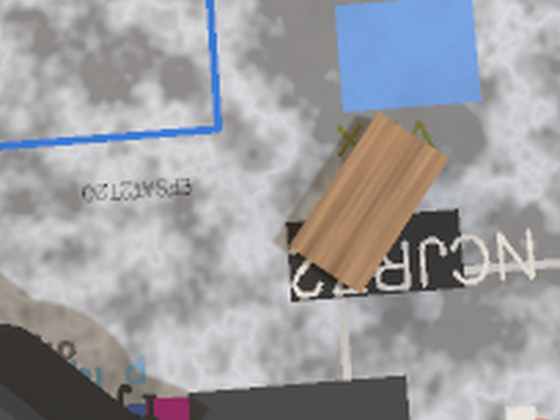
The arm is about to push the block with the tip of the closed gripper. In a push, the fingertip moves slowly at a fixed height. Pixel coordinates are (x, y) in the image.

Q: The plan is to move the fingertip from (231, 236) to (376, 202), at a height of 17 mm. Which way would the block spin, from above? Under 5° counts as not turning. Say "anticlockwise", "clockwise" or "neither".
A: anticlockwise
